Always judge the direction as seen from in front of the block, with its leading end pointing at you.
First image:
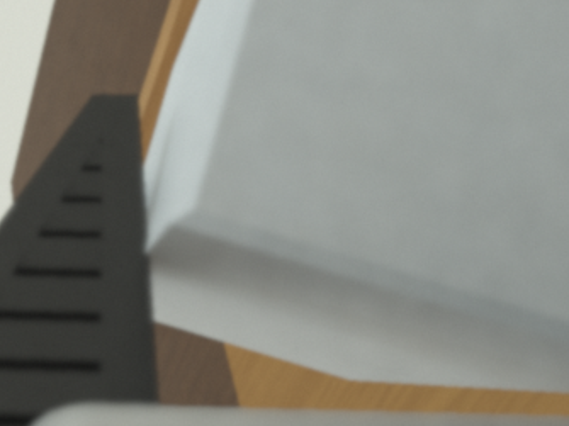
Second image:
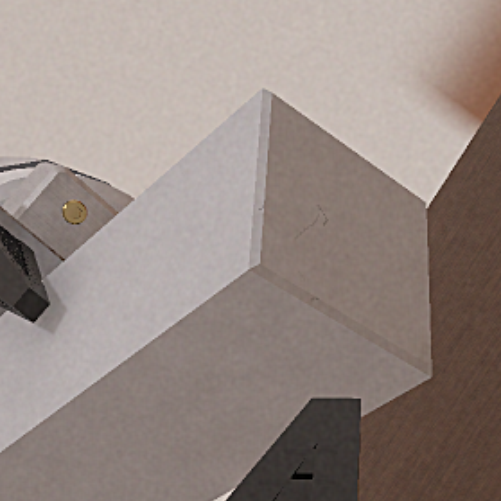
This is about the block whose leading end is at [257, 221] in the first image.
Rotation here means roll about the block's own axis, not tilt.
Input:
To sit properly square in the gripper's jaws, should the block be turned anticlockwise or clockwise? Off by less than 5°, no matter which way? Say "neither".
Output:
Clockwise
